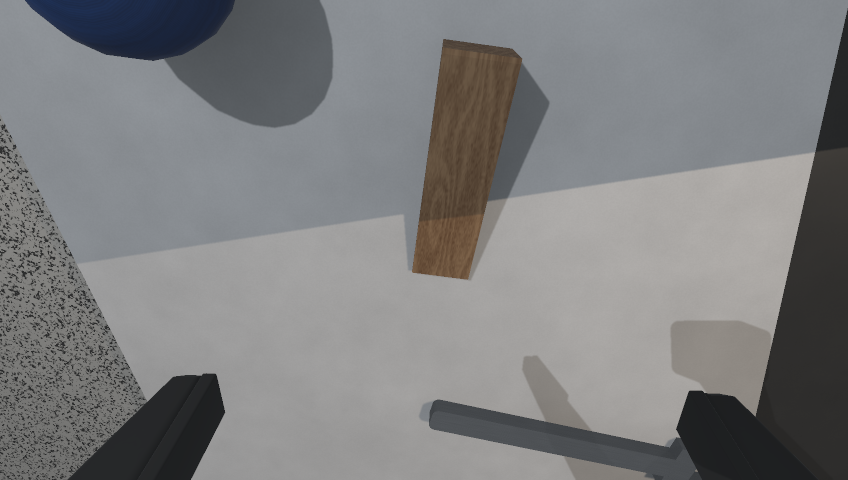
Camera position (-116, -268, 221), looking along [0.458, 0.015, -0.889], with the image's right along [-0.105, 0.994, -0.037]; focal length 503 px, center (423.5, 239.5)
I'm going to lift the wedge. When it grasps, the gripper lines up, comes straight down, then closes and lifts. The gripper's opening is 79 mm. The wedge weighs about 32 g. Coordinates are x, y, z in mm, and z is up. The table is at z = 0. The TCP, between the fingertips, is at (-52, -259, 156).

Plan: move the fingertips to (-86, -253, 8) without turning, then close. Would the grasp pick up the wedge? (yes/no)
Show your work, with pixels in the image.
Open fingertips: (373, 65) and (569, 68)
Their height above the table: 8 mm
Way in: clear.
The fingers overlap it by 22 mm from their tips.
Width at the pads: 29 mm
Once gripped, the pads press on it about 5° from head-on.
Weight: about 32 g
Center of mass: (462, 145), 32 mm horizontally from the middle of where it's gripped
The pads can hold that.
Answer: yes
